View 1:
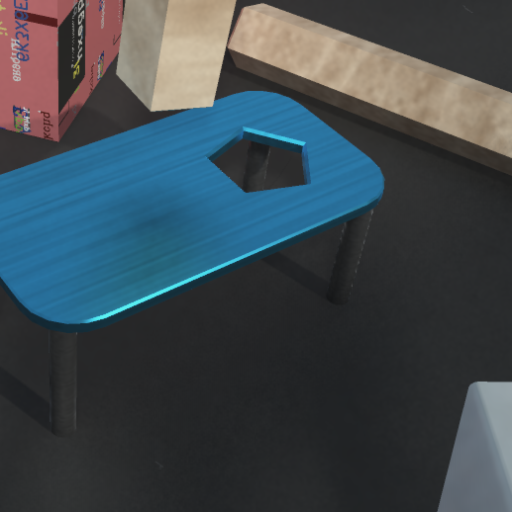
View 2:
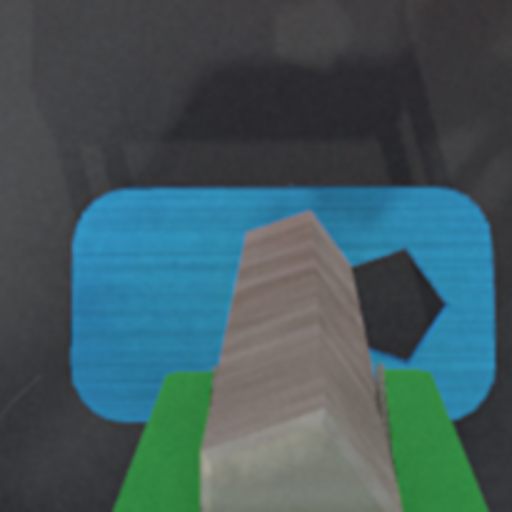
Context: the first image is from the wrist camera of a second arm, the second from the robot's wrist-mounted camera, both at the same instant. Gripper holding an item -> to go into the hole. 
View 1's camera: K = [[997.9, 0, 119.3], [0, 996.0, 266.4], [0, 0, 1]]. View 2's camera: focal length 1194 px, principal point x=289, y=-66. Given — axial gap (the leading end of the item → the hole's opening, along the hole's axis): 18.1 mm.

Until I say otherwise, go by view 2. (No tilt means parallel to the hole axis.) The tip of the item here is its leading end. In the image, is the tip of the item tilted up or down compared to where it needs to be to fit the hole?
up

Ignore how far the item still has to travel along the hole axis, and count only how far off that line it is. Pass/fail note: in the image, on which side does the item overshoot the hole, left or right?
Left

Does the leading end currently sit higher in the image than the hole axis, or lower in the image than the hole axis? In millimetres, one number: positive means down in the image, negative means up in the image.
-9.3

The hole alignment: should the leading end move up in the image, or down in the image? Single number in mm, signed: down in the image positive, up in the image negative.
9.3

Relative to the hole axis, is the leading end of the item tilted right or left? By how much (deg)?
1° left

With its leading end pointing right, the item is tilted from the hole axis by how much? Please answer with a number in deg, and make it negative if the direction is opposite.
-1

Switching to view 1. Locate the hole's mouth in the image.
x=261, y=159

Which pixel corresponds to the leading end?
x=168, y=84

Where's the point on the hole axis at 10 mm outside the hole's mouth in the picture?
x=268, y=118

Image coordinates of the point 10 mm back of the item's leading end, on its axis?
x=176, y=40

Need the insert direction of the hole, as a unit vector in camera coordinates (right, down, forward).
[-0.03, 0.72, 0.69]

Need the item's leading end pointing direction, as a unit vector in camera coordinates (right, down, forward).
[-0.10, 0.66, 0.74]

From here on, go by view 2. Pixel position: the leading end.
x=293, y=265

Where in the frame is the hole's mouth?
x=389, y=305

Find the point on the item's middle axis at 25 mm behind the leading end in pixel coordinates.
x=293, y=300

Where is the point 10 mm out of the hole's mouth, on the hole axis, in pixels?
x=392, y=313

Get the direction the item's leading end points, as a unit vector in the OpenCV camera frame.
[0.00, 0.06, 1.00]

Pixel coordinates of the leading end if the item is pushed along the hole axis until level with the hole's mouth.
x=295, y=254

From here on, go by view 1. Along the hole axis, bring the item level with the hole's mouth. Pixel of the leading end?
x=162, y=161
